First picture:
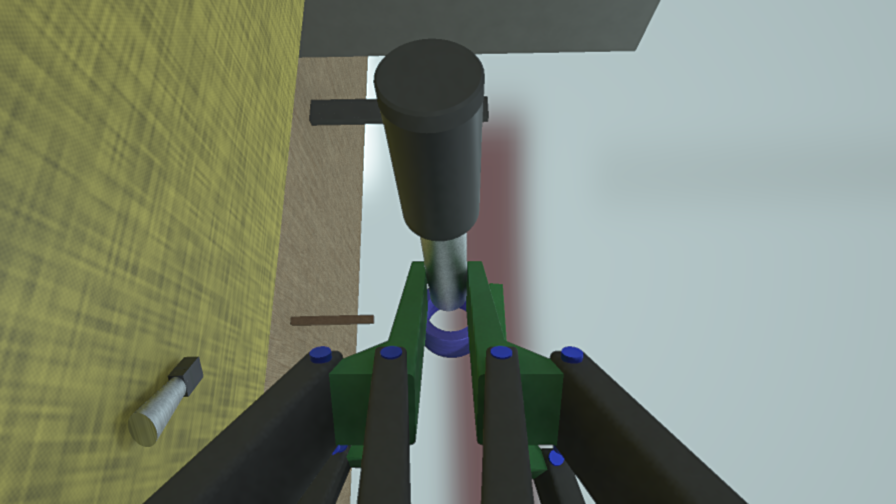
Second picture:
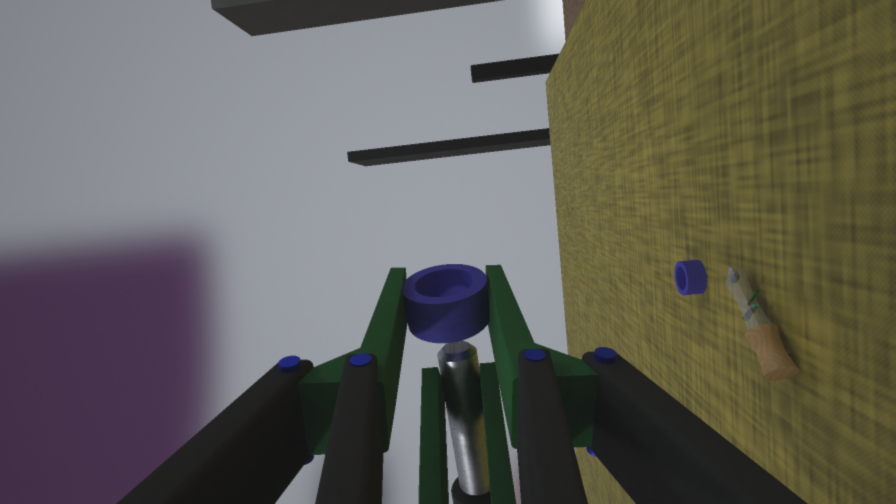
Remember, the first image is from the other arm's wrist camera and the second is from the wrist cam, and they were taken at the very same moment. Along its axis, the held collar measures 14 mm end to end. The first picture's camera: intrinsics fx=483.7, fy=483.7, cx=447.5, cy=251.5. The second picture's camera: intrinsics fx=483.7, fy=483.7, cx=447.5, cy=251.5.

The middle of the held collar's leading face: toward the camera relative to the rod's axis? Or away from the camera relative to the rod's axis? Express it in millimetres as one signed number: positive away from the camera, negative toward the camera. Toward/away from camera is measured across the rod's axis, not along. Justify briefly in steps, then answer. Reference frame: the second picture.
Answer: The second picture: leading end at x=449, y=320, rod at x=456, y=346
The first picture: leading end at x=451, y=309, rod at x=448, y=296
Let g be the gap along the axis, d the offset away from the second picture's camera, and s the offset to the right in the second picture
s ≈ -0.8 mm
In the second picture it looks 8.8 mm out along the axis: 0.9 g + 0.43 d = 8.8
In the first picture it looks 4.9 mm out along the axis: 0.41 g - 0.9 d - 0.16 s = 4.9
Solving: g = 10.1 mm, d = -0.7 mm
Answer: -0.7

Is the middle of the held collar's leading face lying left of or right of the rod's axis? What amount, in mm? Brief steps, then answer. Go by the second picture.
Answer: Leading end at x=449, y=320, rod at x=456, y=346
Gap along the axis ≈ 10.1 mm
Pushed straight on, it lands at x=453, y=348
Its miss has a component of 2.3 px left
Scale that way ≈ 3.02 px/mm
Offset = 2.3 / 3.02 = 0.8 mm
Answer: left, 0.8 mm

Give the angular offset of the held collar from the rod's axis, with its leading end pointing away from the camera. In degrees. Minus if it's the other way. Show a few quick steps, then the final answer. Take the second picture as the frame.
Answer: If it were straight, the held collar would be seen about 68° from end-on
It's seen about 59° from end-on
Its tail end leans 68 - 59 = 9° toward the camera, so its leading end points away from the camera
Answer: +9

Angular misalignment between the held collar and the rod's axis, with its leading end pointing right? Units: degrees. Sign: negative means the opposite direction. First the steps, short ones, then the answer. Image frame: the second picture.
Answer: Leading end at x=449, y=320
10 mm back along its center line: x=445, y=293
If it were straight, that would be at x=444, y=291
The difference has a component of 0.5 px right
At about 3.14 px/mm, that's 0.5 / 3.14 = 0.2 mm
Its tail end leans asin(0.2 / 10) = 1° that way, so its leading end points left
Answer: -1
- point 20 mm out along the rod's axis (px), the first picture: x=450, y=317
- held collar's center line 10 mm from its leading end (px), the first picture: x=451, y=322
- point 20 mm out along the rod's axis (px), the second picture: x=446, y=290
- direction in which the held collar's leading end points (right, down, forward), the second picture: [0.13, 0.91, 0.39]
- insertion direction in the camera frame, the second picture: [0.15, 0.96, 0.25]
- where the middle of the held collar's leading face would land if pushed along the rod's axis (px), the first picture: x=450, y=298
